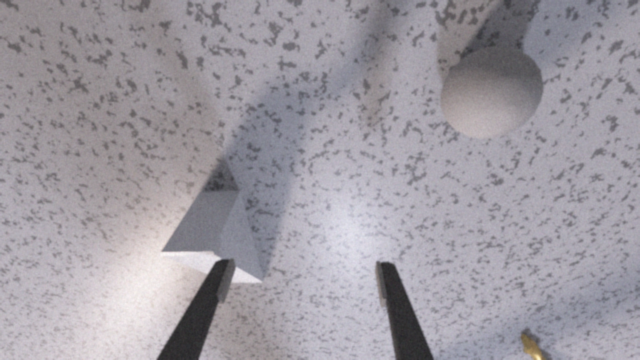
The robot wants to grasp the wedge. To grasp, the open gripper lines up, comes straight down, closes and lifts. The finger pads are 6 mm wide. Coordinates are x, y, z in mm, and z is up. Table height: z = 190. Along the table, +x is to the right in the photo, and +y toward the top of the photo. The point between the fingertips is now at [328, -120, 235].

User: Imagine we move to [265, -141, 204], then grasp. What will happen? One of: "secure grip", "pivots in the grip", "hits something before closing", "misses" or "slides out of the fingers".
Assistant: secure grip

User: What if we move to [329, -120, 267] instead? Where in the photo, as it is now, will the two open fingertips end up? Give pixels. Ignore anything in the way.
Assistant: [215, 330] and [390, 334]

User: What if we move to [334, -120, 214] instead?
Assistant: [258, 231] and [381, 232]
